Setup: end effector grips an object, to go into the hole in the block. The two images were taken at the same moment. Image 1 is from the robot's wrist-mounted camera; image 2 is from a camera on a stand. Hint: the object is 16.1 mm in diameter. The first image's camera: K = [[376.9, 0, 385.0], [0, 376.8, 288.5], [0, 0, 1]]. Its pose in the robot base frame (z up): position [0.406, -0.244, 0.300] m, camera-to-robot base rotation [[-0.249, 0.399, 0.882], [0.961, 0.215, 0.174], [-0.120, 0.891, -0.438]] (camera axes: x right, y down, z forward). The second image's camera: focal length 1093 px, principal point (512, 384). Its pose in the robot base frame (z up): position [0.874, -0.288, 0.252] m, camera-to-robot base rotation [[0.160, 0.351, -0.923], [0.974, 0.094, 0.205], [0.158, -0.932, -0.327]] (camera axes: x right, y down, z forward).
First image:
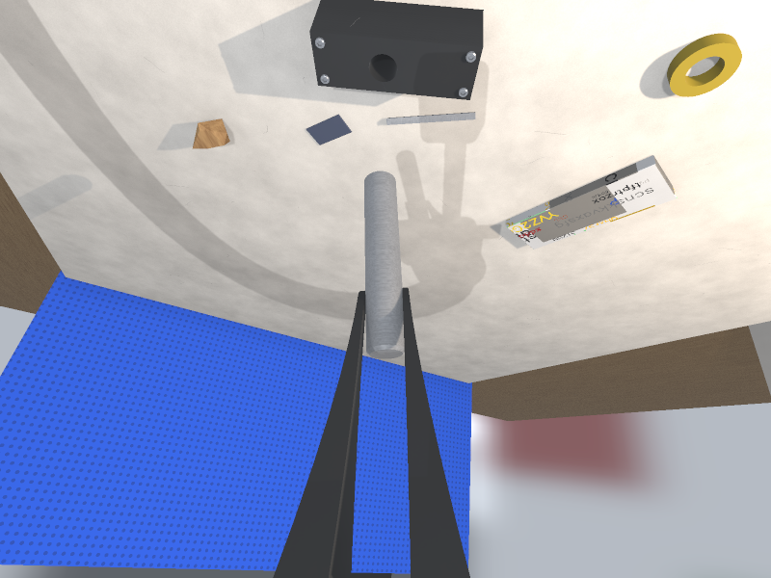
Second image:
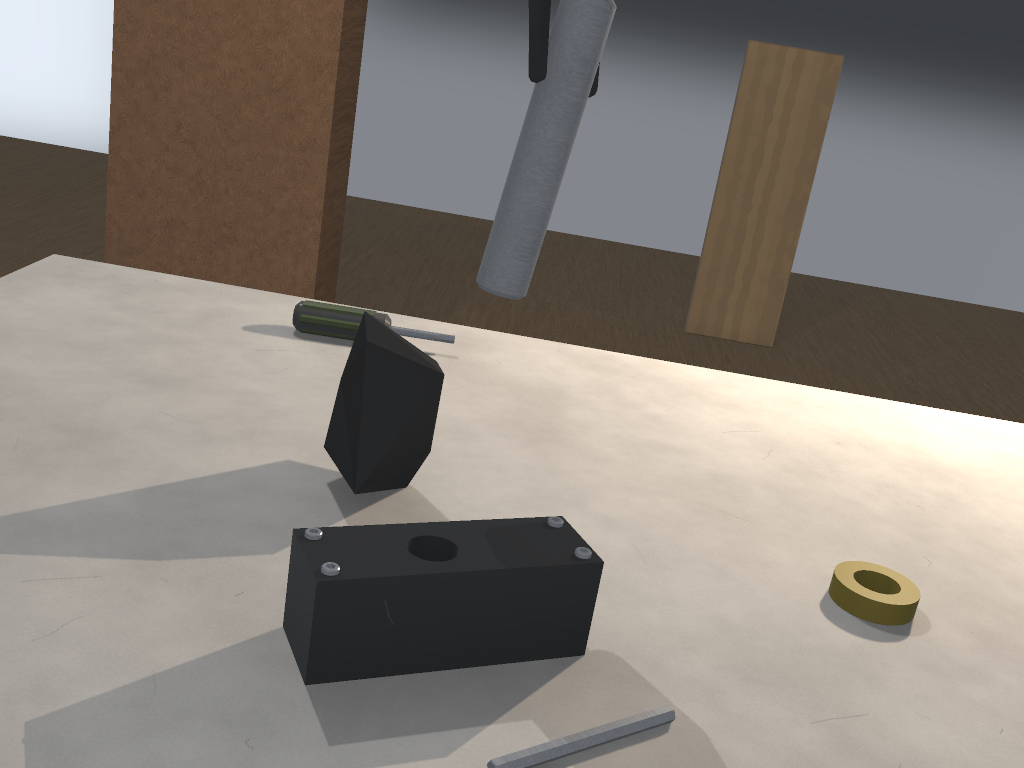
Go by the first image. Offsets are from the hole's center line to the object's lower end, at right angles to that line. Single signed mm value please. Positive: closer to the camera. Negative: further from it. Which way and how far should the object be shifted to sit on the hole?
-1.7
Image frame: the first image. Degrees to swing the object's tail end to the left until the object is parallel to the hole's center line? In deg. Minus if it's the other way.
+9
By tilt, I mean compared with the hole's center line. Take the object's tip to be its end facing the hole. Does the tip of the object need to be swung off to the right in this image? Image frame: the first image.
Yes.
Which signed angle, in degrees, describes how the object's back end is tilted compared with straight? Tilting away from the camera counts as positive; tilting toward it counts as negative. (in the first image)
-2°
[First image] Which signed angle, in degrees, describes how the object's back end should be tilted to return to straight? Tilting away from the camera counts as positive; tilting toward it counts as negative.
+2°
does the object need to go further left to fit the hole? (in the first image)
yes
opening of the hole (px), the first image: (383, 68)
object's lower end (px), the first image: (379, 180)
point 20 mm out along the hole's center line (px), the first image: (378, 90)
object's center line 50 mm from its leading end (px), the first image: (383, 266)
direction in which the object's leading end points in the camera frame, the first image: [-0.03, -0.89, 0.45]
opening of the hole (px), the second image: (432, 548)
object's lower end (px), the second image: (499, 292)
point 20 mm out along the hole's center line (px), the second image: (441, 493)
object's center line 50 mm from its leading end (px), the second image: (548, 132)
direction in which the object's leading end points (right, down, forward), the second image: [-0.29, 0.92, 0.25]
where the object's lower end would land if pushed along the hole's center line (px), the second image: (458, 546)
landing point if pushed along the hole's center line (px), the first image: (398, 69)
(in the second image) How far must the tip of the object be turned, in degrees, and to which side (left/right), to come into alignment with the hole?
8 degrees, right
